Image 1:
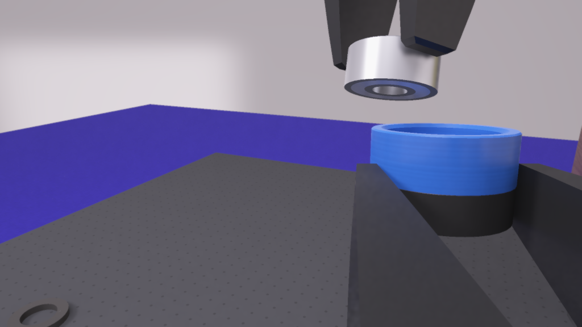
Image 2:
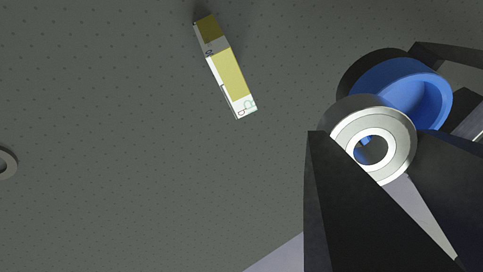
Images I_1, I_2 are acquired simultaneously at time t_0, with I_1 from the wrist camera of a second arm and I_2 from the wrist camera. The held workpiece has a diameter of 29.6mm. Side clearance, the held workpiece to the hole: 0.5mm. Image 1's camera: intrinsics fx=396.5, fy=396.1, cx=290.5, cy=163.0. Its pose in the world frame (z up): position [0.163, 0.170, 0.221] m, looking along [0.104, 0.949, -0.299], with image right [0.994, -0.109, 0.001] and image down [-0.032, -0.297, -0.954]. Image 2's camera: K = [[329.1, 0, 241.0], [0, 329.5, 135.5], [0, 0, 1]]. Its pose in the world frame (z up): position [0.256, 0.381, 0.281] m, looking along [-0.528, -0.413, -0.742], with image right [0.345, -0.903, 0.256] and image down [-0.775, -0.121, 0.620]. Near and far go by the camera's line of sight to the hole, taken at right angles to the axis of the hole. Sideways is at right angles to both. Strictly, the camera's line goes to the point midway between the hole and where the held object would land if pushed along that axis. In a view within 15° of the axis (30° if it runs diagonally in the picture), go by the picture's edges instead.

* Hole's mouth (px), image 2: (405, 117)
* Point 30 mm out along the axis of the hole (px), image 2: (457, 168)
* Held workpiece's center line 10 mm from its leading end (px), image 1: (392, 60)
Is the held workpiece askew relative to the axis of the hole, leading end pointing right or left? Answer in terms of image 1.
Left
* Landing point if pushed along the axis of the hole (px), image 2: (345, 117)
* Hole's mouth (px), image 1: (442, 128)
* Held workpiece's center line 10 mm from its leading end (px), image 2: (367, 146)
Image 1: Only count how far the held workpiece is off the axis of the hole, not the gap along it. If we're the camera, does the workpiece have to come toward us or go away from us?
toward us
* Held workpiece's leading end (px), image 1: (389, 90)
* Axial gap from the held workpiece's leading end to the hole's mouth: 10.1 mm
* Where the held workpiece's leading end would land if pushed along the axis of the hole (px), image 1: (388, 121)
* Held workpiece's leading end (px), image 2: (357, 133)
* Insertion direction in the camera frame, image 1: [0.00, 0.98, 0.18]
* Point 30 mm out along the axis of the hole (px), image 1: (450, 12)
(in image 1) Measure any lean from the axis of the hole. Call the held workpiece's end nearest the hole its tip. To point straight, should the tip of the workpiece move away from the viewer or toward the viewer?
away
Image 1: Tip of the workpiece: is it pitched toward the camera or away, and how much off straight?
Toward, 13.7°
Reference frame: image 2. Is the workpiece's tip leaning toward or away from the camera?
It's leaning away from the camera.
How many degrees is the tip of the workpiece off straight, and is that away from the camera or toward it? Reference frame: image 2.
13.8°, away from the camera
